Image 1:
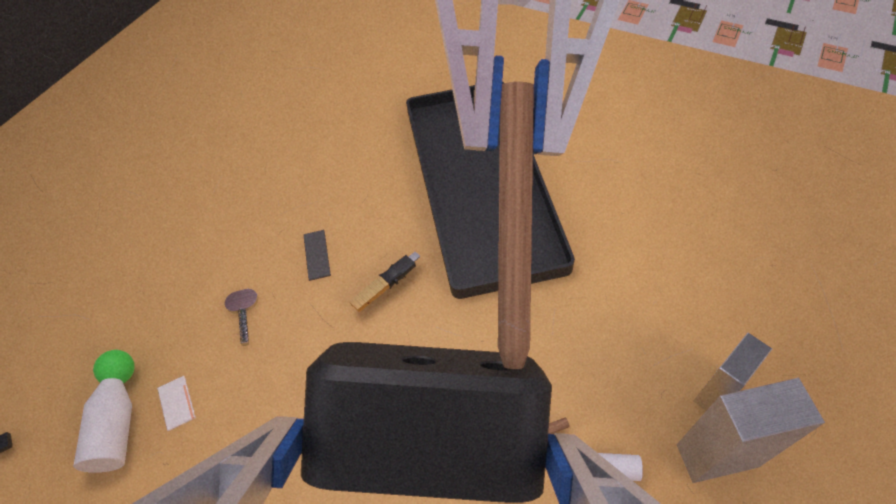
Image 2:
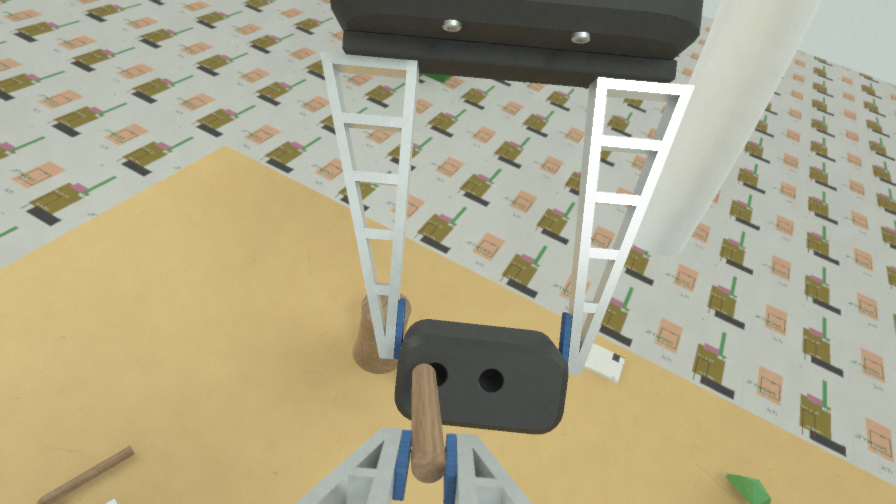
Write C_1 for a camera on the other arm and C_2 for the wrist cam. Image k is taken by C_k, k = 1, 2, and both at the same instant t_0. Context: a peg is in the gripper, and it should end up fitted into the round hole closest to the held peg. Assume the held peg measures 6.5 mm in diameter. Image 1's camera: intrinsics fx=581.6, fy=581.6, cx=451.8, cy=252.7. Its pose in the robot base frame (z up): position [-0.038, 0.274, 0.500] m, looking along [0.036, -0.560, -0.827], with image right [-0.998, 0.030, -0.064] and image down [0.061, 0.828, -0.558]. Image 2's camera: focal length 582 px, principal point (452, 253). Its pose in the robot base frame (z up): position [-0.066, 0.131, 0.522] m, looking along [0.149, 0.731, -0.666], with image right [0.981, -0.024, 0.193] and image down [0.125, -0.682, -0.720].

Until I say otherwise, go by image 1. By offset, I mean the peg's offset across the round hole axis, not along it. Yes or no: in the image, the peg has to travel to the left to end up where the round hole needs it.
Yes
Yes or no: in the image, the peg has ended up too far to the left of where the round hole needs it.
No
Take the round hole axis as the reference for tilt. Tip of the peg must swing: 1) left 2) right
1
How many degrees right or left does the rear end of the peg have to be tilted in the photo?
4° right.
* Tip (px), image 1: (513, 366)
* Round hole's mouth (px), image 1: (496, 365)
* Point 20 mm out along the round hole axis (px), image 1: (504, 267)
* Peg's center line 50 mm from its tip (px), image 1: (516, 116)
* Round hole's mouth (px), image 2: (434, 375)
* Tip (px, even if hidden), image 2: (423, 370)
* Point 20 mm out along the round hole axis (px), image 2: (432, 399)
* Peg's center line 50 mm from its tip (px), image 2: (428, 451)
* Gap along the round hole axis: 0.3 mm
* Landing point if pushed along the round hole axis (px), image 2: (423, 370)
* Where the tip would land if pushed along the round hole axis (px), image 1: (513, 367)
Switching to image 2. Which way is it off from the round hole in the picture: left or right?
Left
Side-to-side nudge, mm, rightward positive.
3.3 mm
